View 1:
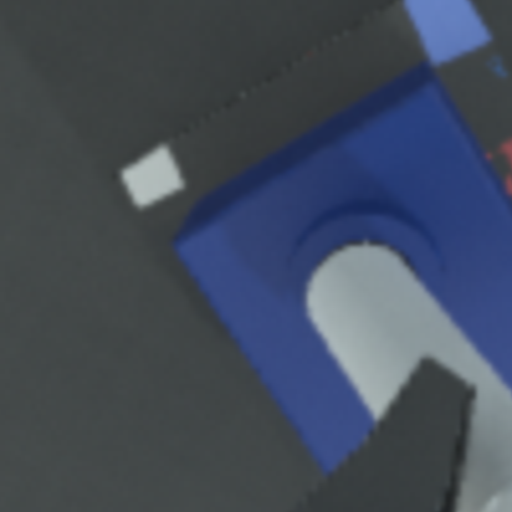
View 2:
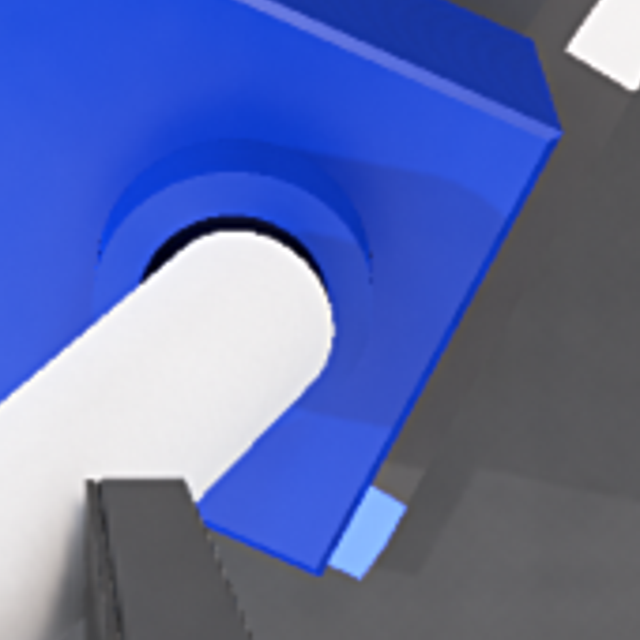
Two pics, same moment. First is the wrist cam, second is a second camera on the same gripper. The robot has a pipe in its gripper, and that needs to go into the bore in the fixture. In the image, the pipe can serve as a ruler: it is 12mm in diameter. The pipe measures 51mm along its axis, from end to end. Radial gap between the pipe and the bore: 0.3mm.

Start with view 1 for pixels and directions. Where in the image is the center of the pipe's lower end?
(359, 293)
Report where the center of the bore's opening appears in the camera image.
(365, 293)
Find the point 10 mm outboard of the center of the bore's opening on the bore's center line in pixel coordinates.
(363, 317)
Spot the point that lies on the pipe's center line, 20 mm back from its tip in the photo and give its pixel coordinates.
(418, 374)
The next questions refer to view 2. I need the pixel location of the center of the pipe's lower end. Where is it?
(244, 318)
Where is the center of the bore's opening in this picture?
(232, 305)
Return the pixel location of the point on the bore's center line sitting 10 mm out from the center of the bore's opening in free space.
(230, 357)
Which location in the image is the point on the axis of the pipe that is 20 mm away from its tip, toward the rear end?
(123, 431)
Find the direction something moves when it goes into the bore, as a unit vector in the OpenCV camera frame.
[0.11, -0.33, 0.94]
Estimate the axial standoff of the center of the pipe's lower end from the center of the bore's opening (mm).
2.3
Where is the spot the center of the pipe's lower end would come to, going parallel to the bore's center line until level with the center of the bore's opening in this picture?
(245, 307)
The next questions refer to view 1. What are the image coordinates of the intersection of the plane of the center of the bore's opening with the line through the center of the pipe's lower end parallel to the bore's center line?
(359, 288)
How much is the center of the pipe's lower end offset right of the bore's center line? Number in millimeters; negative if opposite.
-0.7
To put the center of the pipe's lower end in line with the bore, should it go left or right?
right
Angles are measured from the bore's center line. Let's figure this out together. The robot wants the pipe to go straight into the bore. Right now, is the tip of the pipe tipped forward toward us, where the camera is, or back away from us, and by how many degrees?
Forward toward us, 8 degrees.
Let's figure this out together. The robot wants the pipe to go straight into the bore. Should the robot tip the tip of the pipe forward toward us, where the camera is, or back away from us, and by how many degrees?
Back away from us, 8 degrees.
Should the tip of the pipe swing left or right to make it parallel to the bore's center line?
right
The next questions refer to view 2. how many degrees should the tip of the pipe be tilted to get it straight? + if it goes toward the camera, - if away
-2°
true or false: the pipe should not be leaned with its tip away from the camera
false
